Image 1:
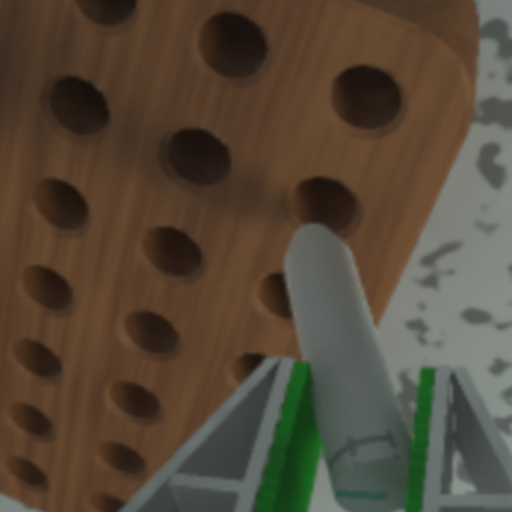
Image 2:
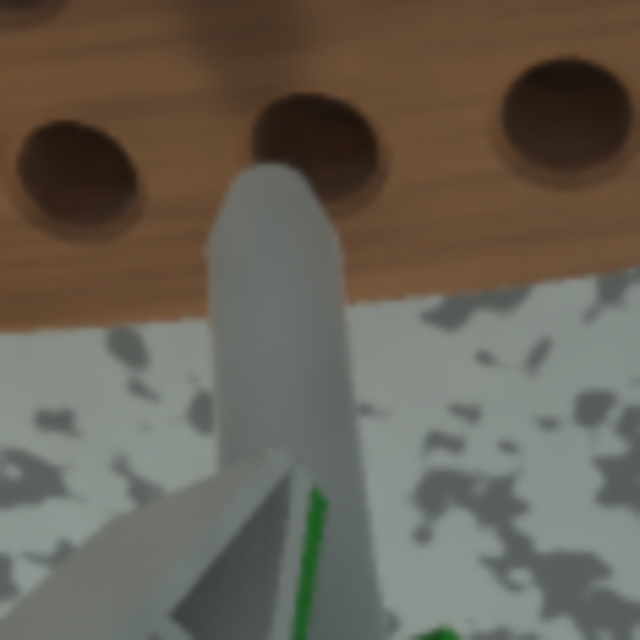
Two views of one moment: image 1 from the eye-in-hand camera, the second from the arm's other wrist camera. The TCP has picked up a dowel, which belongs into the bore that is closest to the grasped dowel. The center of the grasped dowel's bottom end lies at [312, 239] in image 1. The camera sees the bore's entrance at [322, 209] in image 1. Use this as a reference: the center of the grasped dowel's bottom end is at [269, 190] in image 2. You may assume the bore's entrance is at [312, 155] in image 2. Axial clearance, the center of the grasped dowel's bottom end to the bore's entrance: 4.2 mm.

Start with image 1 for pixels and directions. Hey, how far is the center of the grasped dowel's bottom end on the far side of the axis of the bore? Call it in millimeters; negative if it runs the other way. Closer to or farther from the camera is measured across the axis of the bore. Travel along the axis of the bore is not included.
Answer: 2.8

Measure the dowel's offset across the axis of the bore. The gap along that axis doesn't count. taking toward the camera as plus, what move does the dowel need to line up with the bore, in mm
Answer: +2.8 mm

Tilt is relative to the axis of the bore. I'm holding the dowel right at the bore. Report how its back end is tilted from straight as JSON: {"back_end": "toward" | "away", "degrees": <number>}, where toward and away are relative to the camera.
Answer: {"back_end": "toward", "degrees": 7}
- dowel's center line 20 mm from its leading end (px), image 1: [334, 326]
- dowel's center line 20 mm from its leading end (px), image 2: [285, 406]
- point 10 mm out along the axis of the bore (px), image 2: [293, 228]
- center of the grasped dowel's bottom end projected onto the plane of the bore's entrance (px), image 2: [277, 161]
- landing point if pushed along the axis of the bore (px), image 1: [317, 223]

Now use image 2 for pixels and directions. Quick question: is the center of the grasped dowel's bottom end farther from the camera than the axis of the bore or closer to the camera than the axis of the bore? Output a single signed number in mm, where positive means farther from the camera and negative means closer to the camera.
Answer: 1.4

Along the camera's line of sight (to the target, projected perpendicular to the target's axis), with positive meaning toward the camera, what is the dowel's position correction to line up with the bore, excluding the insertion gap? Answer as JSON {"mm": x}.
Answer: {"mm": 1.4}
